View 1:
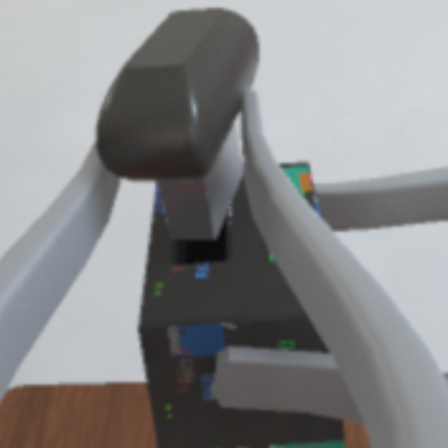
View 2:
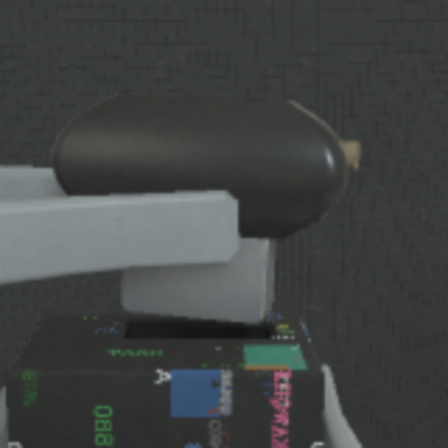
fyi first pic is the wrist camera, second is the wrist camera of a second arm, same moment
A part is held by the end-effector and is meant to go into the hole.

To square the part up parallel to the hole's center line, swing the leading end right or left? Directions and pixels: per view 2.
right
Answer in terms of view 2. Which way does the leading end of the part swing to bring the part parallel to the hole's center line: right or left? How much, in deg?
right, 3°
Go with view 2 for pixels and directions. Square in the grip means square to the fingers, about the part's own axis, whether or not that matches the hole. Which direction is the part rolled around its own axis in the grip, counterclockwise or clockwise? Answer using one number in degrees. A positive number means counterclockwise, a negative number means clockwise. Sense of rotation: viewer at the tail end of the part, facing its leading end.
-15
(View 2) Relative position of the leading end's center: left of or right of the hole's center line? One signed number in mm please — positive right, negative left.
-0.1
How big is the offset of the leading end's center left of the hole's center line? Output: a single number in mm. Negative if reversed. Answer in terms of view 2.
0.1
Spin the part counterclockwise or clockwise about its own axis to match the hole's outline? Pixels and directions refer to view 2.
counterclockwise
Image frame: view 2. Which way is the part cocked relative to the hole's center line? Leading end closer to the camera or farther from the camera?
closer
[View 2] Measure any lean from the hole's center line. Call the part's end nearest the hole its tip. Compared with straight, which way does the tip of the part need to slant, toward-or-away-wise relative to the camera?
Away from the camera
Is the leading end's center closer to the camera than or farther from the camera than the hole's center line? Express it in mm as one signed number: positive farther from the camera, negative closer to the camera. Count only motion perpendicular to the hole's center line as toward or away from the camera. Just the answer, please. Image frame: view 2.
-2.0
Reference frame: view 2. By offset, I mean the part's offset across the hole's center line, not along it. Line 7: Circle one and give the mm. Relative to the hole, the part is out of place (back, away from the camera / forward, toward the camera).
Forward, toward the camera, 2.0 mm
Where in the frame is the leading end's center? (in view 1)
(209, 204)
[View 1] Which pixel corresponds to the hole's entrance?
(201, 219)
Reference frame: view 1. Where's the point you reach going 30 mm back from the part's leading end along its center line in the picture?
(184, 75)
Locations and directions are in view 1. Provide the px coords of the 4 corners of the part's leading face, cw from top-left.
(204, 174), (243, 173), (215, 239), (171, 239)
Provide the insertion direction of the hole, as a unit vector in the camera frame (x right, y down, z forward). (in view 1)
[0.08, 0.91, 0.42]
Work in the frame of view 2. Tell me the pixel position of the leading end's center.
(196, 313)
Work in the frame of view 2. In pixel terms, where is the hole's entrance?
(197, 329)
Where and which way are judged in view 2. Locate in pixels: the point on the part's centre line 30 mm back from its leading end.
(205, 149)
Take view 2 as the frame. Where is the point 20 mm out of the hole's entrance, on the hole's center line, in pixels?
(196, 224)
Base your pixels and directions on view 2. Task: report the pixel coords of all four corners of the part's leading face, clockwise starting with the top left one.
(124, 310), (139, 303), (268, 315), (259, 324)
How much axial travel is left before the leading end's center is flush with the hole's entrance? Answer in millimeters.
3.7 mm
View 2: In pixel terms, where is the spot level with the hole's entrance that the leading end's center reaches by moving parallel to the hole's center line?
(196, 332)
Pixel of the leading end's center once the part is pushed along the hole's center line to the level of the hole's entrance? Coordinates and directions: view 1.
(211, 219)
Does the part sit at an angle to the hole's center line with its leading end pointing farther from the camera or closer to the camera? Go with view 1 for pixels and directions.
closer
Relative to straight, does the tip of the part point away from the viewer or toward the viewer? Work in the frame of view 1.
toward
